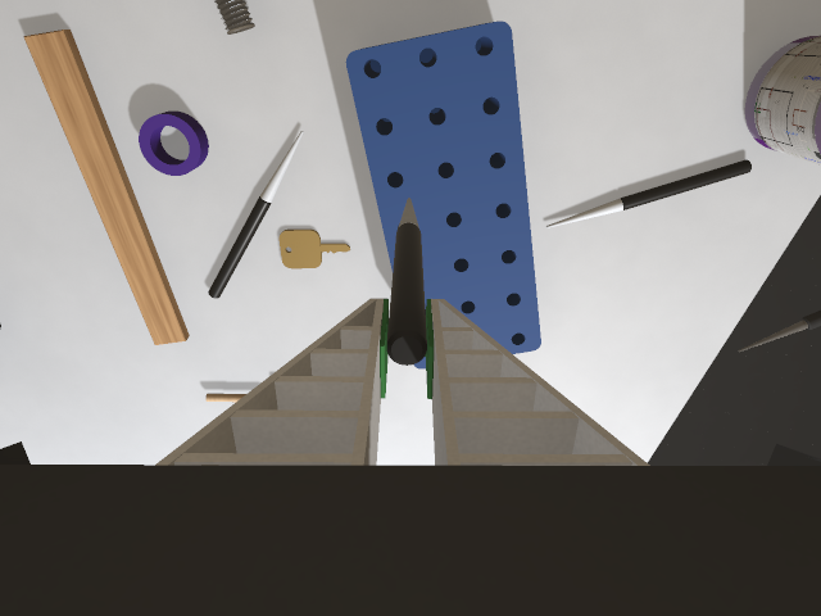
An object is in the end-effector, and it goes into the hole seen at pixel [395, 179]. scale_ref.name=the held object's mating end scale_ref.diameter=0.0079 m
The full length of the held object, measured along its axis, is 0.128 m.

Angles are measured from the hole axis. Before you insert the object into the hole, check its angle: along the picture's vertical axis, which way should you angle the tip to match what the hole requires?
Up

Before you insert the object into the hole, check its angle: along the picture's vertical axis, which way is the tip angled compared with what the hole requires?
Down

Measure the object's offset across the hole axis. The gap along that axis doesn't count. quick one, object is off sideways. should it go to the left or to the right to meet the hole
to the left

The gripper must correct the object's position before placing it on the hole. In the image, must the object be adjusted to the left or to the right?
To the left

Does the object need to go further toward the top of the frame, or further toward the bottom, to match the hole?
Further toward the bottom
